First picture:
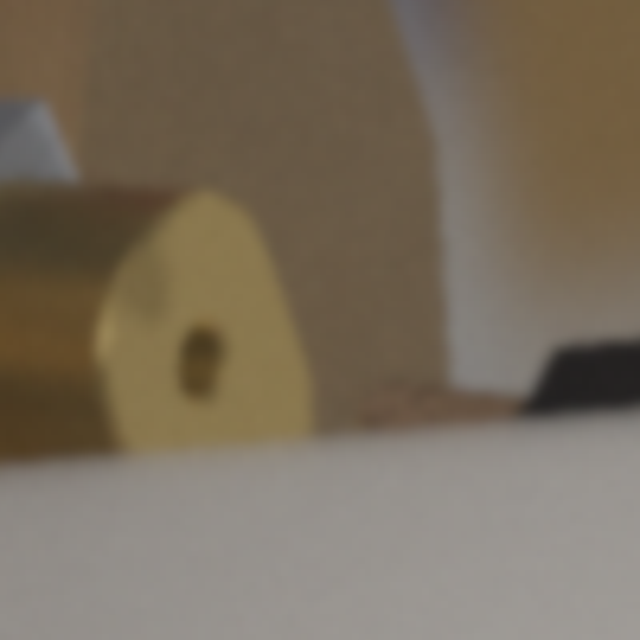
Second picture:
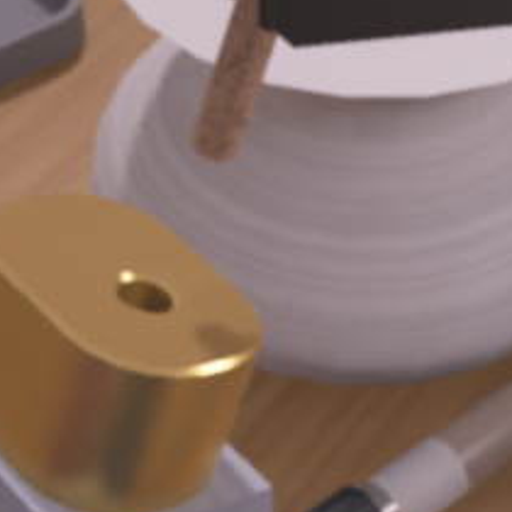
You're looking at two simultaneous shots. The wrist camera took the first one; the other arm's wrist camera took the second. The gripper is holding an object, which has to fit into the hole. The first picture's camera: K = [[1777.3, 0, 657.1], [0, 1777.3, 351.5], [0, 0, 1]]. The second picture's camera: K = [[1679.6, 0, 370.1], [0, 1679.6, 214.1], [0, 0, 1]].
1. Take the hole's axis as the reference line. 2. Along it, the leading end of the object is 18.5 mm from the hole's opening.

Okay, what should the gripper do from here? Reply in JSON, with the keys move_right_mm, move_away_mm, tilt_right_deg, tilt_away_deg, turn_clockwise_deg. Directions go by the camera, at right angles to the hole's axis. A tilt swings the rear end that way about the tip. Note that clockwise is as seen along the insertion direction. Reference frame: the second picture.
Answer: {"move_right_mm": -2.2, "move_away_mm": -2.6, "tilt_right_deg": 0, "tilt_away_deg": 0, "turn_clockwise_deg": 0}
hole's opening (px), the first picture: (204, 362)
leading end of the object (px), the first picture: (371, 410)
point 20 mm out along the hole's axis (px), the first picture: (403, 385)
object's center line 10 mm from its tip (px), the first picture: (477, 423)
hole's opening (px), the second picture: (145, 292)
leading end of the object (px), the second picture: (212, 152)
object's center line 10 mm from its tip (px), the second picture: (237, 75)
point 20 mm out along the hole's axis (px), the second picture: (193, 145)
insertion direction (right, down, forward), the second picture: [-0.32, 0.83, 0.45]
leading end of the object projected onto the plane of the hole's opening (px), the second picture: (167, 287)
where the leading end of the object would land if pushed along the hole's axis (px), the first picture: (185, 388)
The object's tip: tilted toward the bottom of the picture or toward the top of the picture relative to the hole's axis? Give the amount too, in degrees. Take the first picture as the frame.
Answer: 0.0°
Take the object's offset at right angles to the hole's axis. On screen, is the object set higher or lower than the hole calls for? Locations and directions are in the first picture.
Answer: lower
